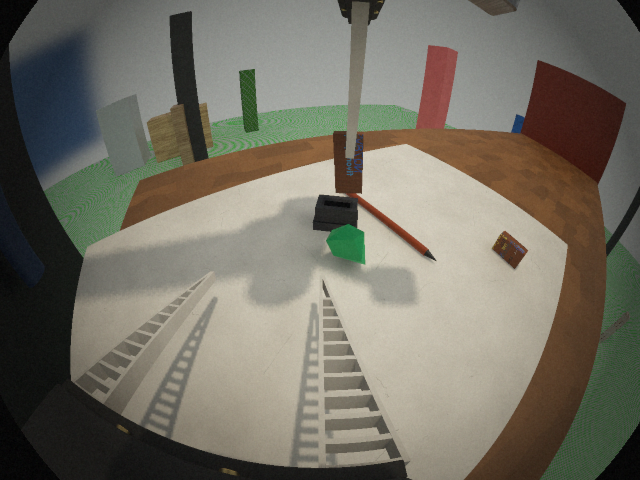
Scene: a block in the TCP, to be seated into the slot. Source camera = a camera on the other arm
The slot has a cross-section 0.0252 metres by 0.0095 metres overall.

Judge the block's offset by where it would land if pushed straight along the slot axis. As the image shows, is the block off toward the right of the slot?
Yes

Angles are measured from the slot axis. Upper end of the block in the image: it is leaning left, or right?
left

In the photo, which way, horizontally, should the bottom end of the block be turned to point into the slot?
Left
